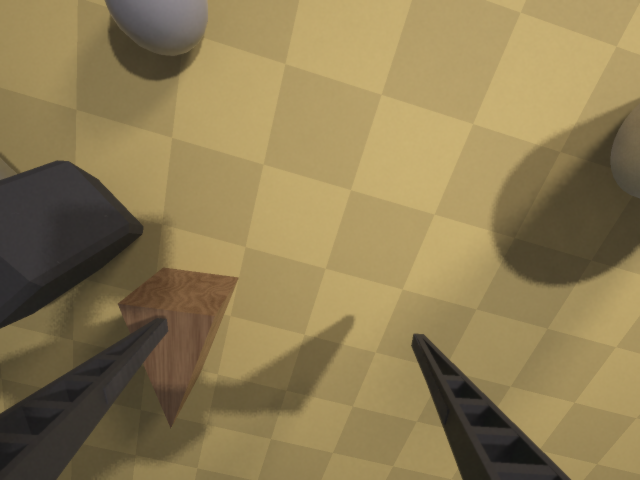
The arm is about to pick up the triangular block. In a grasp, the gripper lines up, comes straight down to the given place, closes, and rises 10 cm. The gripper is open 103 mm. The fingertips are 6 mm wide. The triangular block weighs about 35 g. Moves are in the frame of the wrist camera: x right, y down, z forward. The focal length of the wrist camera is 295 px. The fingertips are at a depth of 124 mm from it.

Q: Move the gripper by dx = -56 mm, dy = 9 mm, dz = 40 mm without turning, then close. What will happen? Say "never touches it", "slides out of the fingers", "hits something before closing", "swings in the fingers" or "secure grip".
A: secure grip

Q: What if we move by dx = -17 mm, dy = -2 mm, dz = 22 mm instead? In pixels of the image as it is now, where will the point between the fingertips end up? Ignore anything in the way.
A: [260, 314]

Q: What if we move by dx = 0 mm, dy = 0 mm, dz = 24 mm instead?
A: [294, 317]
